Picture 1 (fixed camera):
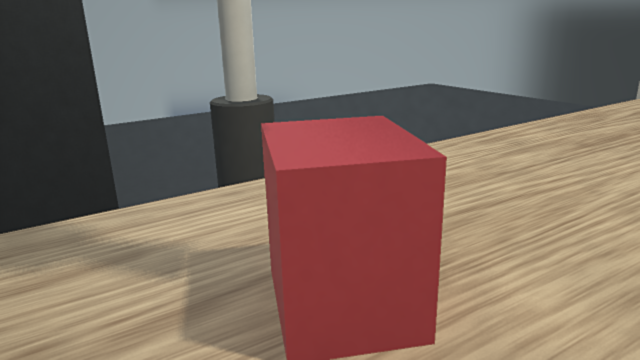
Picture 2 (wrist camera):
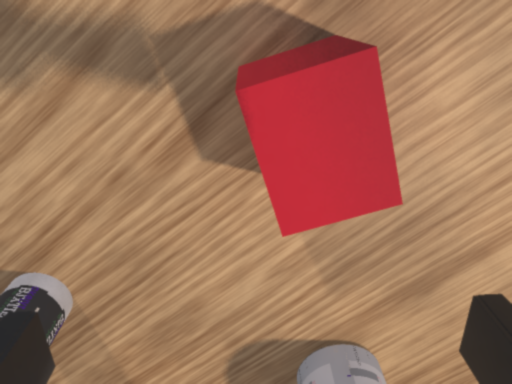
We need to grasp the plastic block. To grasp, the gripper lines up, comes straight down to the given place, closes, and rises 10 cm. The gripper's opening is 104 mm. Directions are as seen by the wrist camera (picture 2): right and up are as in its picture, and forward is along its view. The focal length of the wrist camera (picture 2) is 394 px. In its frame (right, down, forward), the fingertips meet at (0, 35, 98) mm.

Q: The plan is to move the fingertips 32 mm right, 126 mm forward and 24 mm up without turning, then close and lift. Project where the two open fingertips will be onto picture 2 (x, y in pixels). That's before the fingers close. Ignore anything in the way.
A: (221, 214) and (403, 208)

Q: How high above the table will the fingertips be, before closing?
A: 55 mm

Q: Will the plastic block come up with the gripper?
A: No

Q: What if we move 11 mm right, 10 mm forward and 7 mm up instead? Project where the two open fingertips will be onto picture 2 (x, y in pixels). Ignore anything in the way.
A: (108, 299) and (486, 285)
